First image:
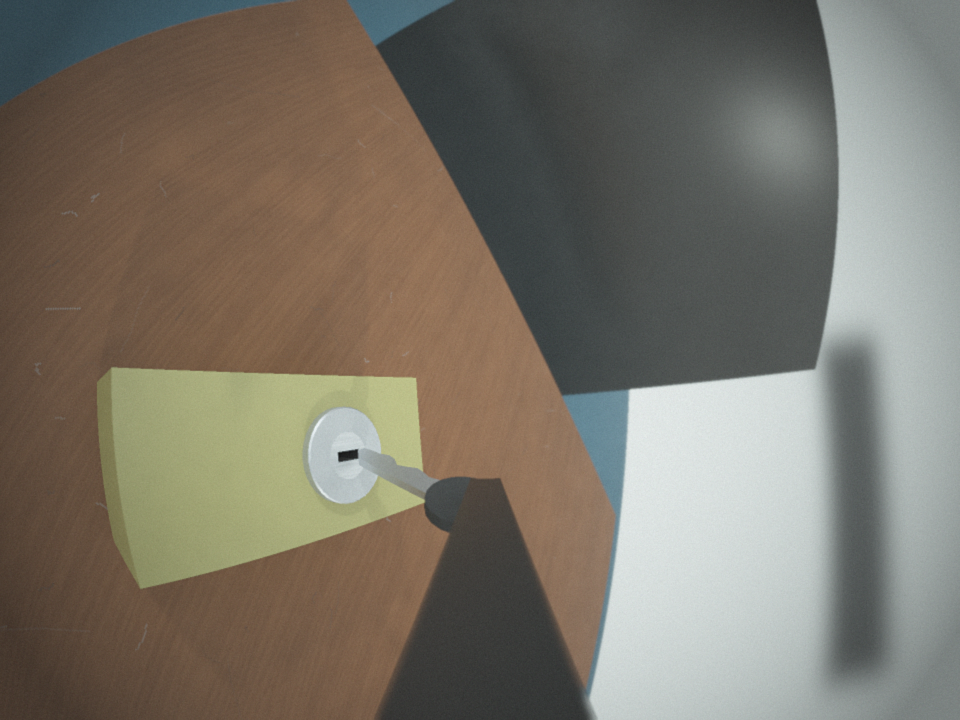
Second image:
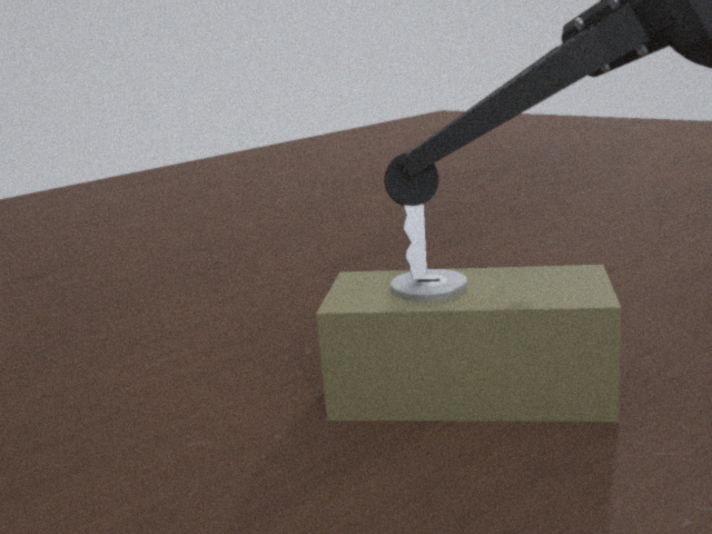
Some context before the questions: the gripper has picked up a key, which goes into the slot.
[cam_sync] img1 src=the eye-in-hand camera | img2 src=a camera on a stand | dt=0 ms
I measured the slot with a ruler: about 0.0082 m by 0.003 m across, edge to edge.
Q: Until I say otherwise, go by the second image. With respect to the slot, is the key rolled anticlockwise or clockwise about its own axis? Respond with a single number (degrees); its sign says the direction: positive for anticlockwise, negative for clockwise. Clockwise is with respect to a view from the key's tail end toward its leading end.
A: +15
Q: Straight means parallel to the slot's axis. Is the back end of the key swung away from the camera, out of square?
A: Yes
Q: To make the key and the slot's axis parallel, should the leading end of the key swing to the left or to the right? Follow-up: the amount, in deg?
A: 1° right
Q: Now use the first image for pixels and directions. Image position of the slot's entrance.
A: [348, 455]
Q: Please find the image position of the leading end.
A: [361, 452]
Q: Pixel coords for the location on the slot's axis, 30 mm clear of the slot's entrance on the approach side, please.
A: [431, 459]
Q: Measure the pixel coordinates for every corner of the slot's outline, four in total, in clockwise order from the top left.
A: [337, 451], [358, 448], [359, 458], [338, 462]
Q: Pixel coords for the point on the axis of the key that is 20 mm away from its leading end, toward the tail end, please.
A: [412, 479]
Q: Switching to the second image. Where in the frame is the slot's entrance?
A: [428, 280]
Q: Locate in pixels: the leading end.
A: [416, 279]
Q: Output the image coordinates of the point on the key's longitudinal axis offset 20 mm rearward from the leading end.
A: [413, 224]
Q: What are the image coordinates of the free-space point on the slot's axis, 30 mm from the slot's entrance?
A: [424, 200]
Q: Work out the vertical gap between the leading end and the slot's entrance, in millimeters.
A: 0.6
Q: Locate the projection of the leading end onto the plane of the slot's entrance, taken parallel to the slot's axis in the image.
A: [416, 281]
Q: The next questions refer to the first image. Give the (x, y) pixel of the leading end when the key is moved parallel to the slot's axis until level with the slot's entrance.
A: [359, 452]
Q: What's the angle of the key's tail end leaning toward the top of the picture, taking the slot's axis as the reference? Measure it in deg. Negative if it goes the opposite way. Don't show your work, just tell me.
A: -19
